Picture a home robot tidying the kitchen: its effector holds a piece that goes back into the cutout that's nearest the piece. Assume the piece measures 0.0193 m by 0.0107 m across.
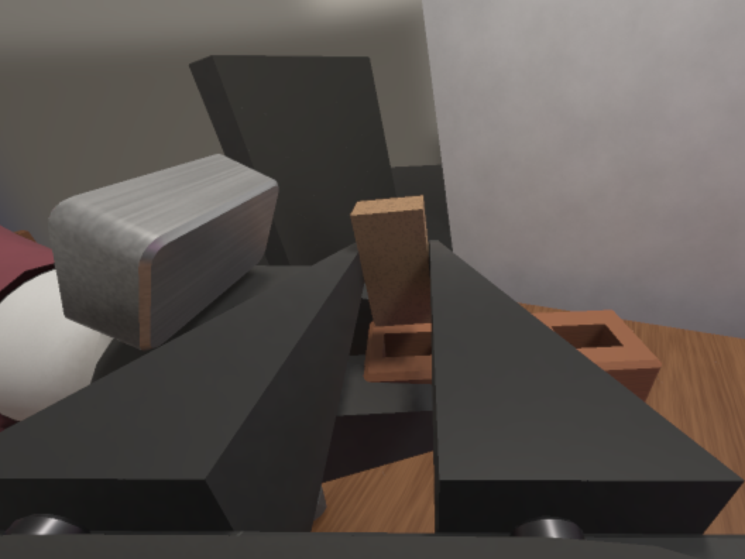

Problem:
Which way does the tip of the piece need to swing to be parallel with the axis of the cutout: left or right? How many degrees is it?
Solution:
left, 5°
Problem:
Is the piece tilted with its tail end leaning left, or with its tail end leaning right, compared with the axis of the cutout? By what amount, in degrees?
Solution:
left, 5°
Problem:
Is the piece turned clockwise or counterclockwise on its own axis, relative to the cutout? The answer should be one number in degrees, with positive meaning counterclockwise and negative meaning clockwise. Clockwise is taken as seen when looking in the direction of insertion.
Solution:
-3
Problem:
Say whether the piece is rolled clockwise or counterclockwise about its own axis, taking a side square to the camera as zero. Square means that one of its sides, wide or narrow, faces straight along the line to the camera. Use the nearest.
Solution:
clockwise
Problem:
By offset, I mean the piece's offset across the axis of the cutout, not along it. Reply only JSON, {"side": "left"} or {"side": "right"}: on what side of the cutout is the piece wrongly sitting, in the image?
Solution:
{"side": "left"}
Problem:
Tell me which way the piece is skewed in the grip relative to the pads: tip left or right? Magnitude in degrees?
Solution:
right, 5°
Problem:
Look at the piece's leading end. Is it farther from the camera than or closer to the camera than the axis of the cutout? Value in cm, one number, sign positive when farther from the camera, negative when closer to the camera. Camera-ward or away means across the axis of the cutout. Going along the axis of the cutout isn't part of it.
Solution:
0.21
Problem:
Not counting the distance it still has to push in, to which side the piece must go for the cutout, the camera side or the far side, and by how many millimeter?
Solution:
To the camera side, 2.1 mm.
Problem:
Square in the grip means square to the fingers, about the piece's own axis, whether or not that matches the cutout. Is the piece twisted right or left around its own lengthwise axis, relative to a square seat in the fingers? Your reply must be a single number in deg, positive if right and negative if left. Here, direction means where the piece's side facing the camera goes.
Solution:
0
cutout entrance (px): (412, 343)
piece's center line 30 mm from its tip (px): (392, 232)
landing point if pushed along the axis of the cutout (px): (406, 339)
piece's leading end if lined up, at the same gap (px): (411, 317)
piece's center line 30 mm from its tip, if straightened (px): (401, 231)
